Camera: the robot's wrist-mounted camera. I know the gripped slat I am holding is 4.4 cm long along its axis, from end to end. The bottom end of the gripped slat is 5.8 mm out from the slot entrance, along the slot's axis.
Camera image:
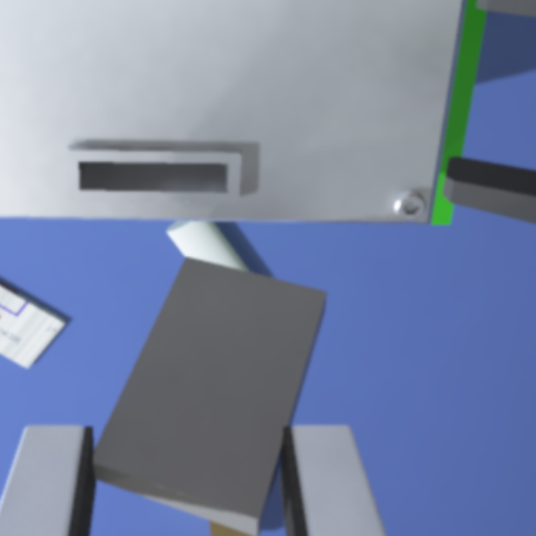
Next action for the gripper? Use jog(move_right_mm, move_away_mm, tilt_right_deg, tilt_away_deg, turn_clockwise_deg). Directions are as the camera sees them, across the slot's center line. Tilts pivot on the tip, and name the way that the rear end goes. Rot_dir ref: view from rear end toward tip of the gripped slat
jog(-18.7, -20.6, 21, -17, 1)
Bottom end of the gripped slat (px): [254, 282]
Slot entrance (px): [153, 177]
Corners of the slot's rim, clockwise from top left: [78, 161], [228, 163], [227, 192], [79, 190]
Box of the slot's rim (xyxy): [78, 161, 228, 192]
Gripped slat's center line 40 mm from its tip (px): [181, 473]
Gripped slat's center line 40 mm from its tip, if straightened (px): [275, 439]
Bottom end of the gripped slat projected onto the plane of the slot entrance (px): [252, 265]
